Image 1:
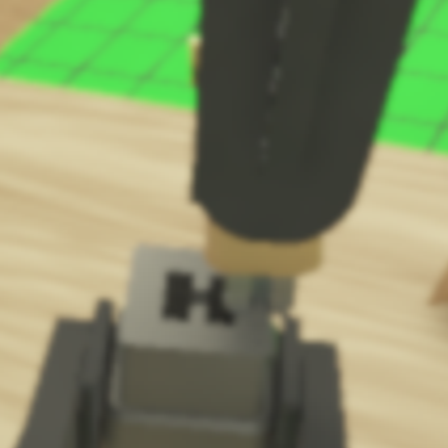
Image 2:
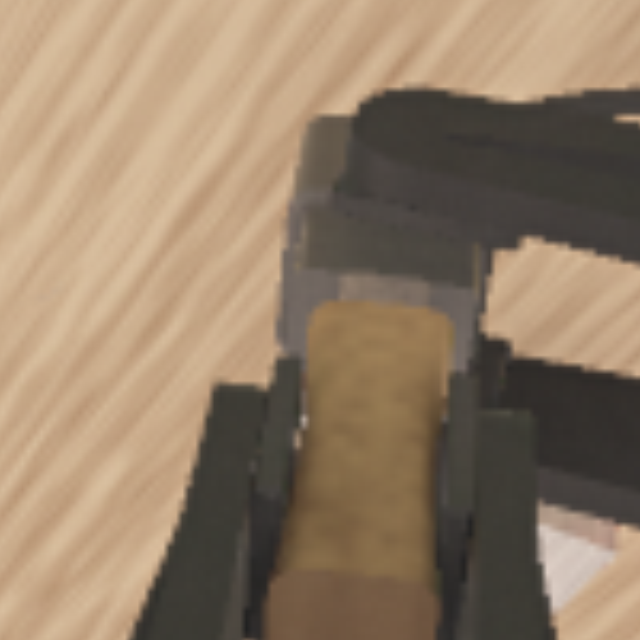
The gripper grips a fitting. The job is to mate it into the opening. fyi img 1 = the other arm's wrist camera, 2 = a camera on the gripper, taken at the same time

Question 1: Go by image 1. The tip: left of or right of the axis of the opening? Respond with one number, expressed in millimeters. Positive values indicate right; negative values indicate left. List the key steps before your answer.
Tip at [258, 298], opening at [199, 297]
Gap along the axis ≈ 0.6 mm
Pushed straight in, it lands at [258, 303]
Its miss has a component of 58.6 px right
Scale that way ≈ 9.81 px/mm
Offset = 58.6 / 9.81 = 6.0 mm
=> 6.0
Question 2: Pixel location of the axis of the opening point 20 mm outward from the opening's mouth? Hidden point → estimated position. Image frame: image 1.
[214, 141]
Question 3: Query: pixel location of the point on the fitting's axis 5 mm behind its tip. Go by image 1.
[261, 262]
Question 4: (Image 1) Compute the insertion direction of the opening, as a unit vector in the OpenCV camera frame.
[-0.09, 0.75, 0.65]
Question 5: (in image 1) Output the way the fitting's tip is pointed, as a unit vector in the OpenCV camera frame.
[-0.05, 0.76, 0.65]
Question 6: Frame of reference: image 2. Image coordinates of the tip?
[385, 298]
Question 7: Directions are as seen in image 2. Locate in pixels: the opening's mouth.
[377, 353]
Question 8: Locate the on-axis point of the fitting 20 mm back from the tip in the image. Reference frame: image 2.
[367, 462]
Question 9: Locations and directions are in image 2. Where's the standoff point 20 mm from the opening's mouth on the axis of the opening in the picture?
[361, 509]
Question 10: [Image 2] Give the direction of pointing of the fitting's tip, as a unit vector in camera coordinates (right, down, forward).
[0.04, -0.56, 0.82]
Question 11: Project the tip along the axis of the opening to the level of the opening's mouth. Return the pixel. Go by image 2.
[385, 294]
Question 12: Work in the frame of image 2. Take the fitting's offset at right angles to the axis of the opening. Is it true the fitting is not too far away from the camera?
Yes
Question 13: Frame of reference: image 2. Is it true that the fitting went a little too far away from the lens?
No
